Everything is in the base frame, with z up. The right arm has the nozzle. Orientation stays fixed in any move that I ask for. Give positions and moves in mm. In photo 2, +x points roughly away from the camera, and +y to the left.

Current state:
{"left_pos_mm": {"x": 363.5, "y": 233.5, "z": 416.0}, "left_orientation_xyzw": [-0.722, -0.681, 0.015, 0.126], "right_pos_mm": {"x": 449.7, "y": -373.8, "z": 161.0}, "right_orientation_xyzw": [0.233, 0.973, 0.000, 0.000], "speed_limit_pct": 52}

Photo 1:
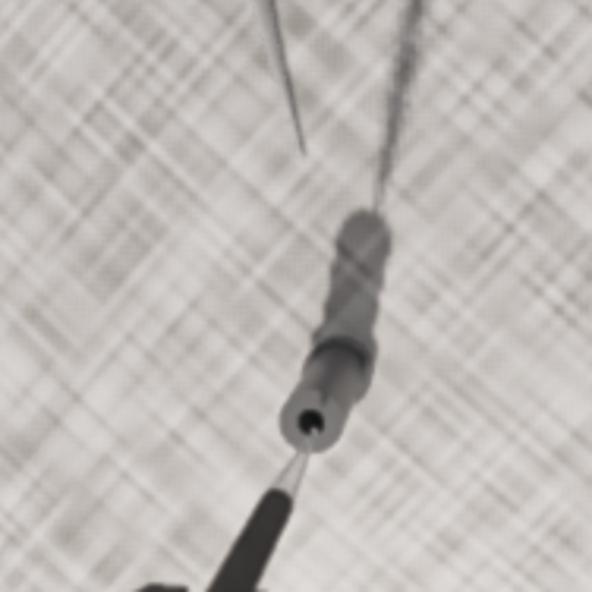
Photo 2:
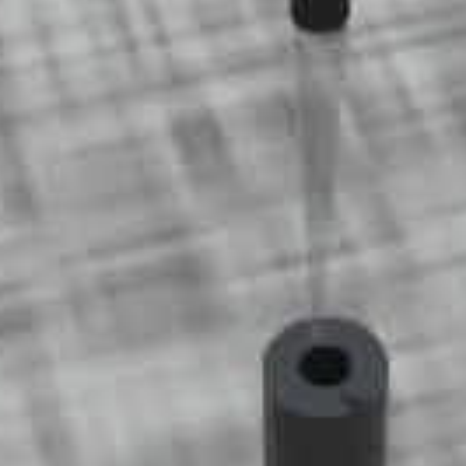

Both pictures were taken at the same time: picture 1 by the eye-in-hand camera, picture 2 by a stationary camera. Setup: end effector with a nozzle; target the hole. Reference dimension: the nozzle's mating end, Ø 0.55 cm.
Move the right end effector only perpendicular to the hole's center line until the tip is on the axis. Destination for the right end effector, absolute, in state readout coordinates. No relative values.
{"x": 451.4, "y": -374.7, "z": 161.0}
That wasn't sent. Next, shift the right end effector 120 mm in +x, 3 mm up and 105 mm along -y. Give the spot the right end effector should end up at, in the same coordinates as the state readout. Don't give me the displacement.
{"x": 569.7, "y": -478.8, "z": 164.0}
